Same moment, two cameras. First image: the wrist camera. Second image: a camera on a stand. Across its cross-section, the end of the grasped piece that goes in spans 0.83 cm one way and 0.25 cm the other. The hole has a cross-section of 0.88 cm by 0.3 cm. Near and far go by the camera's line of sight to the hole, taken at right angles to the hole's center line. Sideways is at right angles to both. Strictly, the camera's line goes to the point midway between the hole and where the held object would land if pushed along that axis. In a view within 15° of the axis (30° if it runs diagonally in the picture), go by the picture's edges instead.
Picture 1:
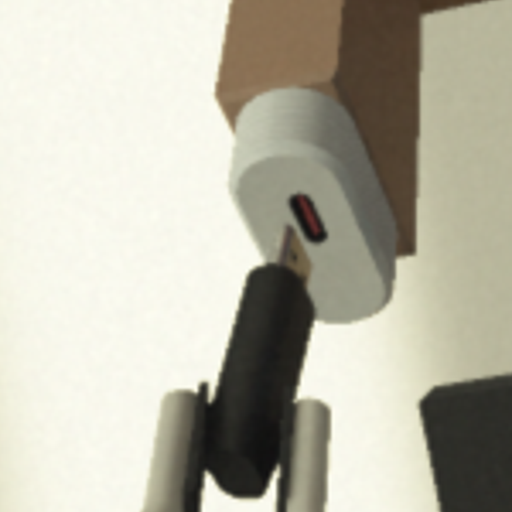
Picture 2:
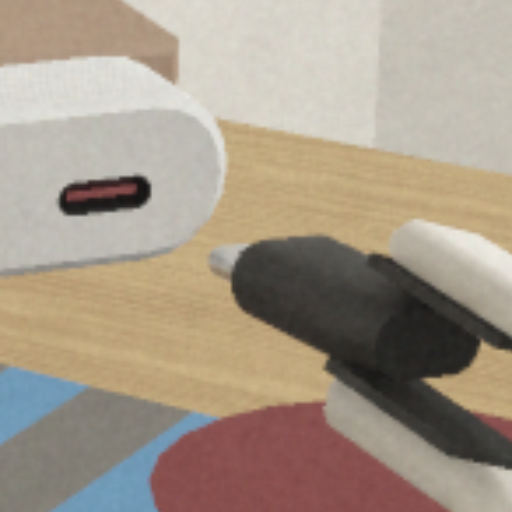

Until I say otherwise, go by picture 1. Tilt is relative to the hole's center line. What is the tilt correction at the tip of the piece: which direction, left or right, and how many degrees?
Left, 6°
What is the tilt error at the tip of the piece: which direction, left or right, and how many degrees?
Right, 6°
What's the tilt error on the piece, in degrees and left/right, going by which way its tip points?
6° right
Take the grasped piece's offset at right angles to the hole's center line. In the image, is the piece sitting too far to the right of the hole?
No
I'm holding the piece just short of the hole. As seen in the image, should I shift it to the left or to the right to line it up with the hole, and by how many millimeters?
To the right, 1.3 mm
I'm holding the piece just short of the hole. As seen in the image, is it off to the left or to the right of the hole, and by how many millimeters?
To the left, 1.3 mm
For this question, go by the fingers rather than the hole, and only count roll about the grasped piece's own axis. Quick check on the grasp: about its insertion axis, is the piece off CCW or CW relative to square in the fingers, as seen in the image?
CCW
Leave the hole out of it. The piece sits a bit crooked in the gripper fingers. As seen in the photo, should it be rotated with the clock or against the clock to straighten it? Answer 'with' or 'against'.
with
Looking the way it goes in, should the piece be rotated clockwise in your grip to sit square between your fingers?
Yes
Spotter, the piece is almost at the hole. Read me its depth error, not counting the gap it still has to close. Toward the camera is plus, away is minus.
+7.8 mm
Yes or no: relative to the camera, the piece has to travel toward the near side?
No
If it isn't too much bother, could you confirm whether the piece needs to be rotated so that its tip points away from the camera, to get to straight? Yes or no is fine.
Yes
